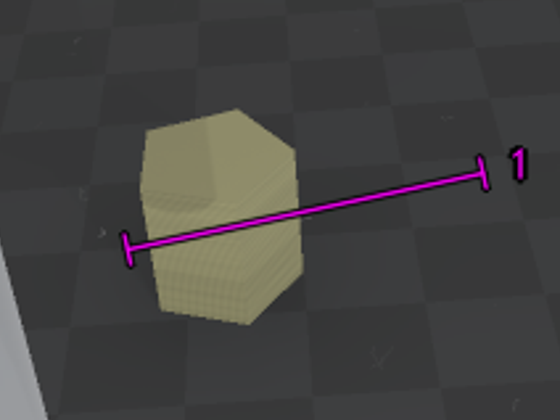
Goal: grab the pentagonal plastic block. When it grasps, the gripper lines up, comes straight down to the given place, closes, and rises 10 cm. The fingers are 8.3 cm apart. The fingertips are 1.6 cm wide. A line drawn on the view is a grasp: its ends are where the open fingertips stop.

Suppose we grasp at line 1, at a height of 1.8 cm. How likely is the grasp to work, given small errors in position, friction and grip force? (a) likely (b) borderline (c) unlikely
a
